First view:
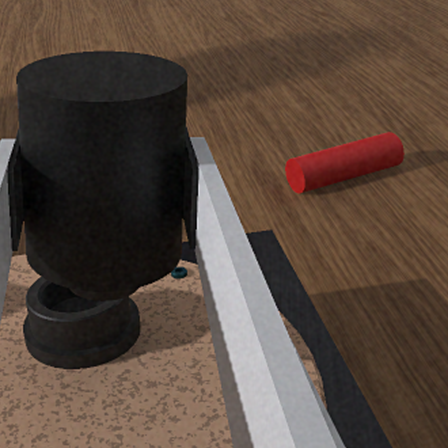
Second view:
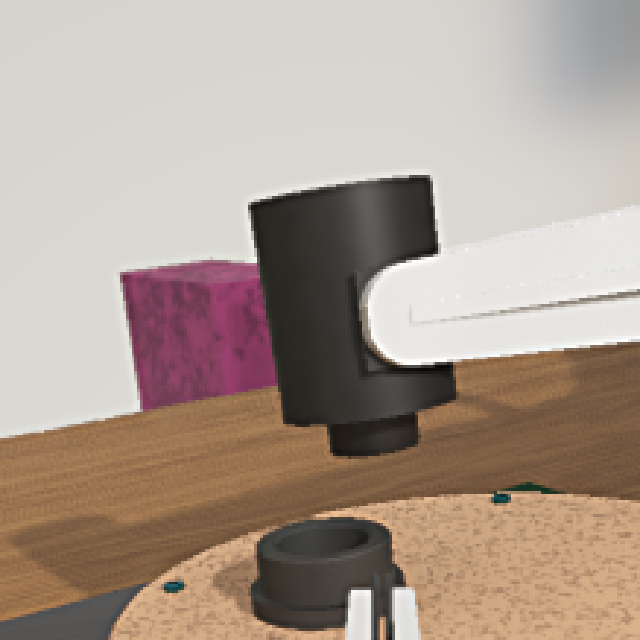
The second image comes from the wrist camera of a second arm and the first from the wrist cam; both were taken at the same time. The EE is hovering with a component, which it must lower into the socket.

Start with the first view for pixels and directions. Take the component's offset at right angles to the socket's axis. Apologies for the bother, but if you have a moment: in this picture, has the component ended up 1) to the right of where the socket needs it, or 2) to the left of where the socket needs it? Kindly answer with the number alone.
1
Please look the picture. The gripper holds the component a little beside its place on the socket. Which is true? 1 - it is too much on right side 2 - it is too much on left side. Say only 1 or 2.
1
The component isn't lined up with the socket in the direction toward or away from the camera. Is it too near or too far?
Too near
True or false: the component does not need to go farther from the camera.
False
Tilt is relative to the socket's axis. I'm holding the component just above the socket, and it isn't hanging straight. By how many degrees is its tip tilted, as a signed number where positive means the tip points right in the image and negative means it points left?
-6°
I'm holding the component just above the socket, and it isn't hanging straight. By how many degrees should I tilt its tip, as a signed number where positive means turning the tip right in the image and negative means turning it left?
6°
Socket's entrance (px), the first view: (76, 289)
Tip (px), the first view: (104, 280)
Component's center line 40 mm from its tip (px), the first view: (102, 112)
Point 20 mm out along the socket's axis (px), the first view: (64, 219)
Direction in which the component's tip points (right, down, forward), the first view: [0.01, 0.92, 0.40]
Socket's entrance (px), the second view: (322, 537)
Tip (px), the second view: (375, 449)
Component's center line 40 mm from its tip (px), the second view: (345, 237)
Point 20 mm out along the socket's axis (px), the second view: (311, 434)
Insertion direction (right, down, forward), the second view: [0.09, 0.92, 0.38]
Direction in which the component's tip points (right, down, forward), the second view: [0.14, 0.95, 0.29]
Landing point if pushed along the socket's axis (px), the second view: (381, 509)
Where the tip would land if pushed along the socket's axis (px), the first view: (110, 325)
